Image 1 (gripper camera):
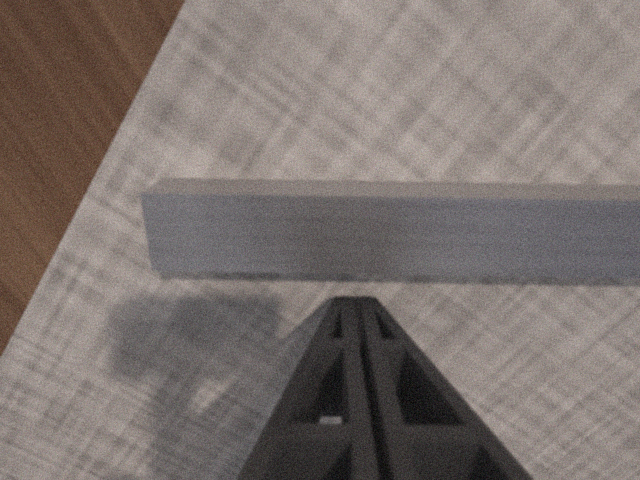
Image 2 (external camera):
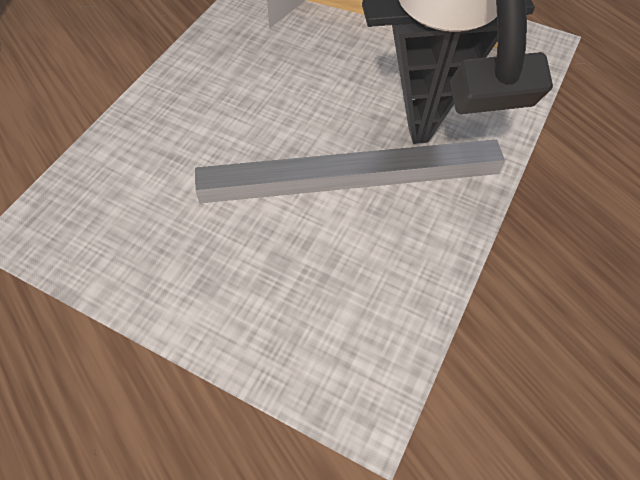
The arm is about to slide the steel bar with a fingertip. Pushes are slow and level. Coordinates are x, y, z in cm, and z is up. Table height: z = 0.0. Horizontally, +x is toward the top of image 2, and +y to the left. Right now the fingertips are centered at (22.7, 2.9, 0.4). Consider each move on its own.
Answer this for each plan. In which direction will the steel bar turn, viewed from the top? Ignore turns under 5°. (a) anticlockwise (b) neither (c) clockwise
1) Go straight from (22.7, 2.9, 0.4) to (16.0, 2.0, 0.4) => c
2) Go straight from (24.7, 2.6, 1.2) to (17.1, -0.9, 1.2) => c
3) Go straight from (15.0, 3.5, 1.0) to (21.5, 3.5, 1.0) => a
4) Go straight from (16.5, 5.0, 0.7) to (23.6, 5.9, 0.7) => a
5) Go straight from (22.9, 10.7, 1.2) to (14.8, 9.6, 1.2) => a
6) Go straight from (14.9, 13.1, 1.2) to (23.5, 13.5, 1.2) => c
